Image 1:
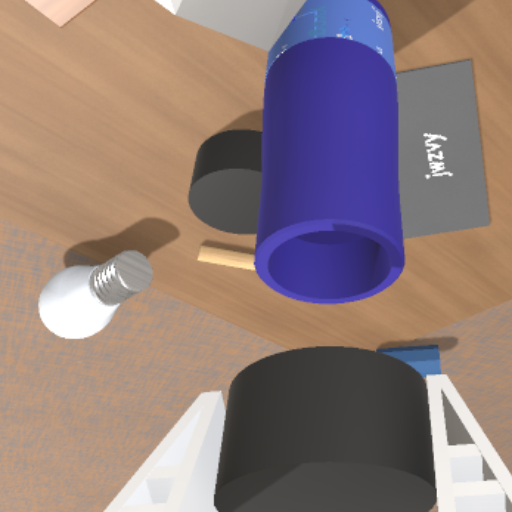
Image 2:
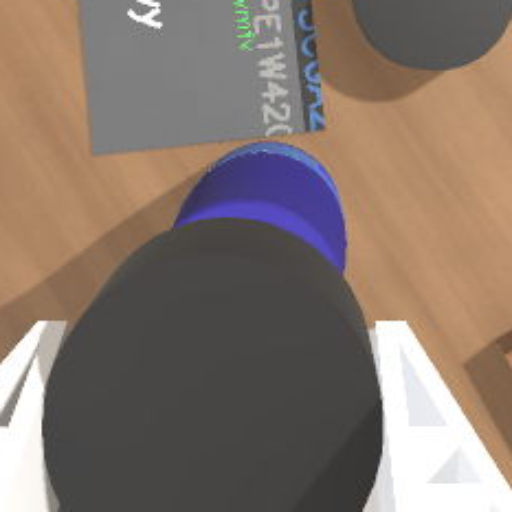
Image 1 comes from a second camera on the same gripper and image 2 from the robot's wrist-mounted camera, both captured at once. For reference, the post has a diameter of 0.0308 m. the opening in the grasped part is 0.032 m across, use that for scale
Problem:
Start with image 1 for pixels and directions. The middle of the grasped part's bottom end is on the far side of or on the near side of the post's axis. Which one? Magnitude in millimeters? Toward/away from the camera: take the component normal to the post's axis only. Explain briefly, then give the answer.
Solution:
Image 1: leading end at [329, 394], post at [330, 267]
Image 2: leading end at [226, 362], post at [242, 305]
Let g be the gap along the axis, d the offset away from image 1's camera, and s the offset to the right in image 1
s ≈ 0.0 mm
In image 1 it looks 22.1 mm out along the axis: 0.84 g + 0.54 d = 22.1
In image 2 it looks 6.7 mm out along the axis: 0.26 g - 0.96 d + 0.12 s = 6.7
Solving: g = 26.2 mm, d = 0.1 mm
=> far side, 0.1 mm
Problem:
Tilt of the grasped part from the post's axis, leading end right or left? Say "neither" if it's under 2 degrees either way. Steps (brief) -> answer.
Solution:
Leading end at [329, 394]
10 mm back along its center line: [327, 453]
If it were straight, that would be at [328, 454]
The difference has a component of 1.0 px left
At about 6.06 px/mm, that's 1.0 / 6.06 = 0.2 mm
Its rear end leans asin(0.2 / 10) = 1° that way, so its leading end points right
=> neither
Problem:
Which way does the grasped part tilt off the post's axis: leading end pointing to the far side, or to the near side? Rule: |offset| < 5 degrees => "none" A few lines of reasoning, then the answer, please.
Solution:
If it were straight, the grasped part would be seen about 68° from end-on
It's seen about 65° from end-on
Its rear end leans 68 - 65 = 3° to the near side, so its leading end points to the far side
=> none
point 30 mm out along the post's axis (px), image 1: [329, 415]
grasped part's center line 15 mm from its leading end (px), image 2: [215, 415]
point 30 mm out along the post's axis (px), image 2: [224, 372]
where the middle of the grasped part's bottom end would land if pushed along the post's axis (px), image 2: [242, 304]
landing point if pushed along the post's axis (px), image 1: [330, 267]
